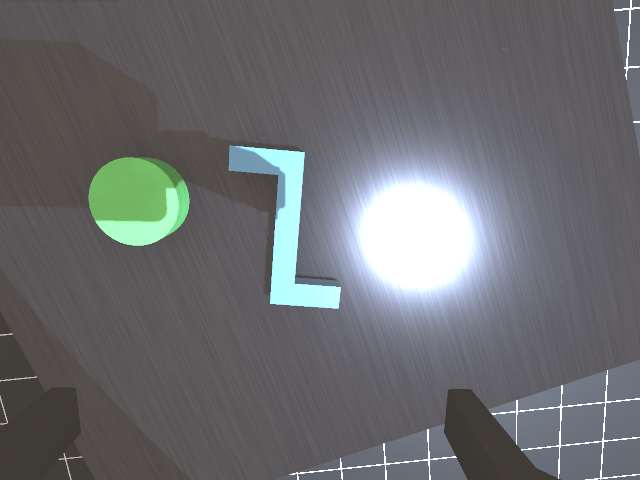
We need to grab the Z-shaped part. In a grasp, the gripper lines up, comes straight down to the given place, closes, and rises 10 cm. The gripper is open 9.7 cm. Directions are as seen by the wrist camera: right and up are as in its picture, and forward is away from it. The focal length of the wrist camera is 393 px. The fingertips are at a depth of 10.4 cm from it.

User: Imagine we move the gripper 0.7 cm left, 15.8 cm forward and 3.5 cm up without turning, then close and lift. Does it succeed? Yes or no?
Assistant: Yes
